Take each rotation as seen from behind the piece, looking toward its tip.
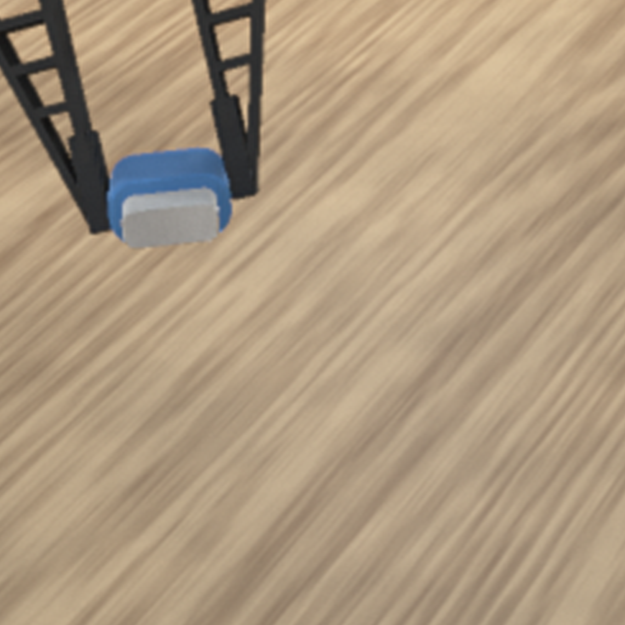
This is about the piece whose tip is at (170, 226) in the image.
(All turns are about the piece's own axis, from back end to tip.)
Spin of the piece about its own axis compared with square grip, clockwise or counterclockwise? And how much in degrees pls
counterclockwise, 9°
